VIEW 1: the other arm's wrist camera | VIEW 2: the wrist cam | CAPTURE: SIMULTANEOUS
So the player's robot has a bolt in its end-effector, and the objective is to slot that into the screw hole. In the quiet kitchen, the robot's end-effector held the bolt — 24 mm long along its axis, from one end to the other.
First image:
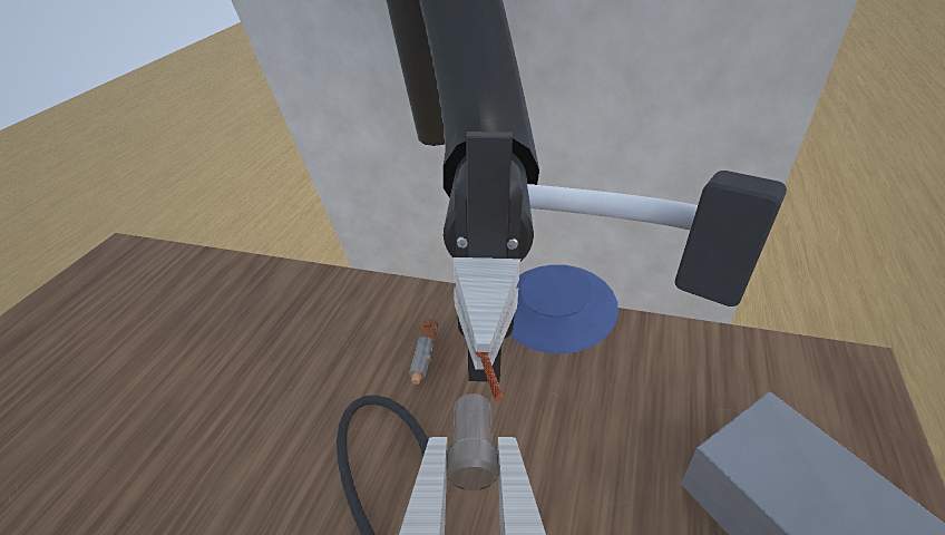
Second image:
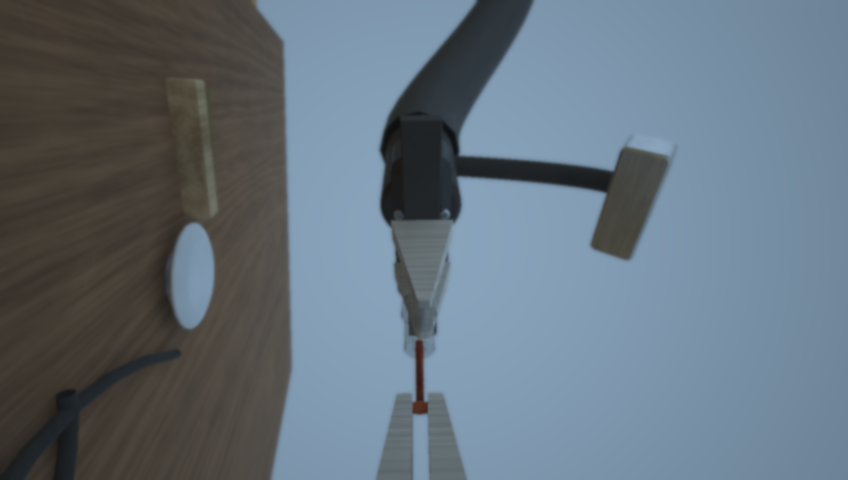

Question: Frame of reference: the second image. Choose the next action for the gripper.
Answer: Tilt the bolt's tail end 13° closer to the camera, pivoting on its leading end. Shift the bolt 8.4 mm farther from the camera. Then slide it straight in.

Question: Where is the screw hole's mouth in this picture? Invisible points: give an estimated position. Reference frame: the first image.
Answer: (472, 405)

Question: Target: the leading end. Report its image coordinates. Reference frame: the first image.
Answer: (498, 398)

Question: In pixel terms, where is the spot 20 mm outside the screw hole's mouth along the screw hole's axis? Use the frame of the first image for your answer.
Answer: (472, 357)

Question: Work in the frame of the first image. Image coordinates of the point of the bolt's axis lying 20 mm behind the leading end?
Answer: (483, 353)

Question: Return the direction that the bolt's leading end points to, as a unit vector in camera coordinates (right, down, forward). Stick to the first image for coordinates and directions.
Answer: [0.23, 0.55, -0.80]

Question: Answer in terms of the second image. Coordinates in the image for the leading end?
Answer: (419, 341)

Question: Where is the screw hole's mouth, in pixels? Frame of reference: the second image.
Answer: (419, 350)

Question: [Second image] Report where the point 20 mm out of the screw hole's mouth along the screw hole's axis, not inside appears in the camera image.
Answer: (420, 401)

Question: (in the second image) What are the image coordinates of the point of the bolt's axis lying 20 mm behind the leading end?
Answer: (420, 401)

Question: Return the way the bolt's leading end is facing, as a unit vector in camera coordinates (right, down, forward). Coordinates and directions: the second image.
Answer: [-0.02, -0.77, 0.63]

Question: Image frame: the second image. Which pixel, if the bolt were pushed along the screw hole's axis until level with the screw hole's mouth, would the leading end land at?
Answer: (419, 335)

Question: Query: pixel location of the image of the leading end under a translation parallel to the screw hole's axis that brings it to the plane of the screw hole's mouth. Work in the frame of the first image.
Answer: (499, 405)

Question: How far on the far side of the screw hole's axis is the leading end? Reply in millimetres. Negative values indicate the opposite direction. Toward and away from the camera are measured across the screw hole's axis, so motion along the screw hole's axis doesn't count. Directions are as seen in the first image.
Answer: 0.4

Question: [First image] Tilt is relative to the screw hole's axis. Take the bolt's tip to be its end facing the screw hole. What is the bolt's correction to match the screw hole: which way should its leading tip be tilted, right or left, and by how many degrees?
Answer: Left, 13 degrees

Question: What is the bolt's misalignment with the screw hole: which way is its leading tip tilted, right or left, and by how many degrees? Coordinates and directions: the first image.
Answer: Right, 13 degrees
